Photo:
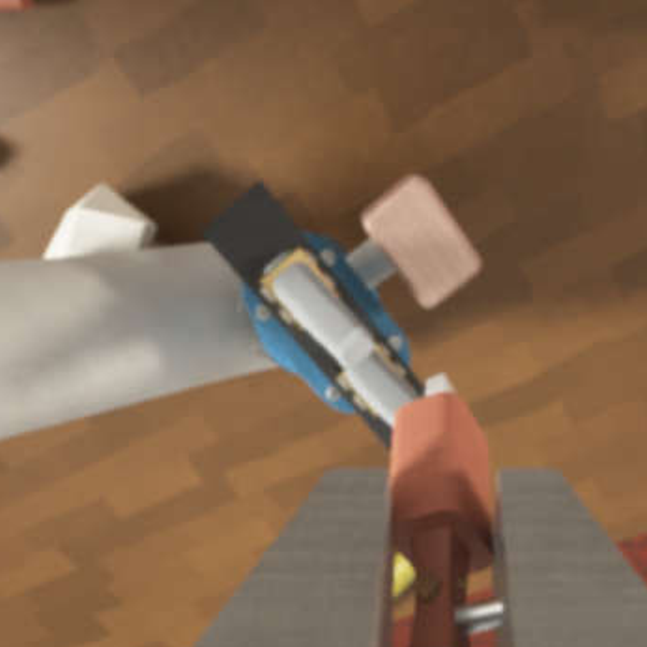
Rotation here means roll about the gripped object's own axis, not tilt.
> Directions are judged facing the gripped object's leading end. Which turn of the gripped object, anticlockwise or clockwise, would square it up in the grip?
Anticlockwise
